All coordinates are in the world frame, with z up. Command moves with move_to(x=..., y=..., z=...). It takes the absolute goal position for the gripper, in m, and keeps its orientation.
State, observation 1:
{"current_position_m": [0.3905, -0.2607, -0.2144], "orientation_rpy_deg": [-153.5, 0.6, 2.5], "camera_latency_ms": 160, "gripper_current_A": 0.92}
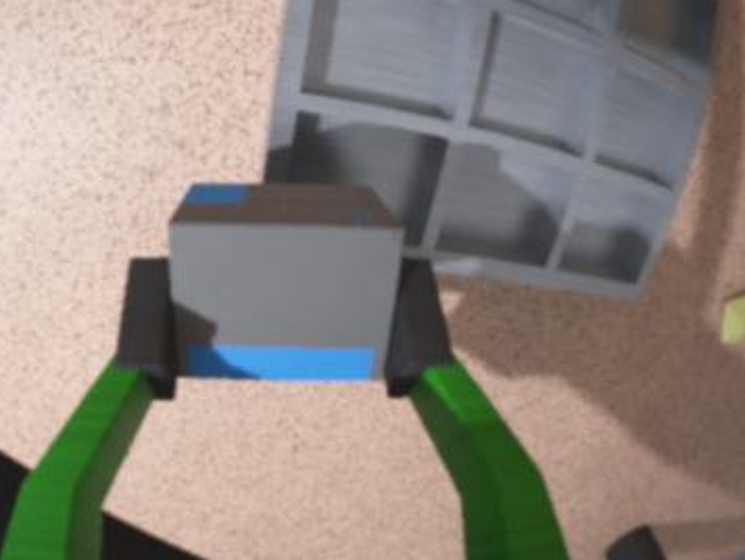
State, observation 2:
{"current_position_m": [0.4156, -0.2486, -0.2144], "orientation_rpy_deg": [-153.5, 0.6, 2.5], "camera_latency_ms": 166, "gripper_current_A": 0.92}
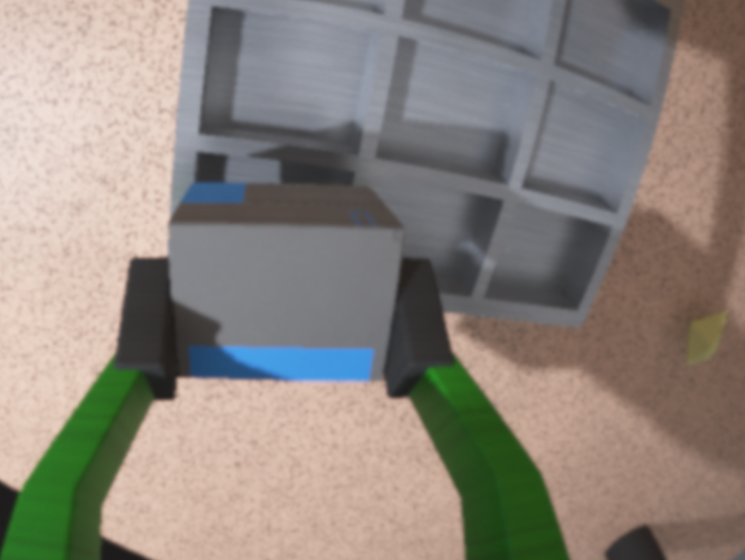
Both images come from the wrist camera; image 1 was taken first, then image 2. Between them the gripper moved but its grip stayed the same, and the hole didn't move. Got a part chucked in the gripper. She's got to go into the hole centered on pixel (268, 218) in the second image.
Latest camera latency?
166 ms
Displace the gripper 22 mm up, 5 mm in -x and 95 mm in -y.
move_to(x=0.4106, y=-0.3436, z=-0.1924)
